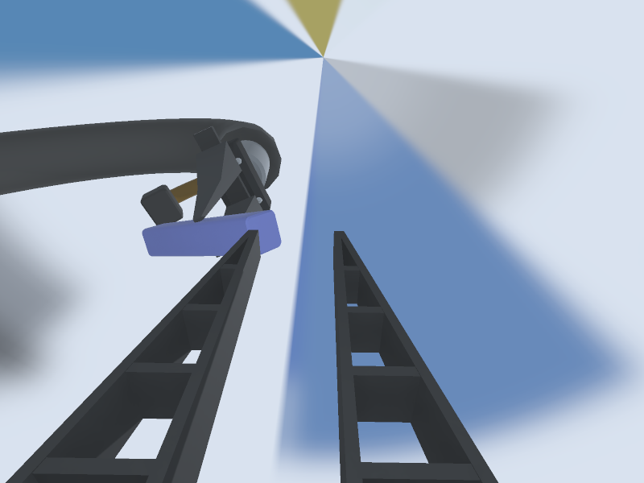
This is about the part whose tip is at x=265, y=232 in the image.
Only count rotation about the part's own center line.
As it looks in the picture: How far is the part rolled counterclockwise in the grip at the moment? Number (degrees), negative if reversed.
-18
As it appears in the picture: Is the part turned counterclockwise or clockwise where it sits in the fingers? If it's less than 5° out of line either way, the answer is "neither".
Clockwise
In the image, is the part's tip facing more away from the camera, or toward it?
Toward
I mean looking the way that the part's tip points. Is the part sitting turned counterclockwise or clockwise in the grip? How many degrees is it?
18° counterclockwise
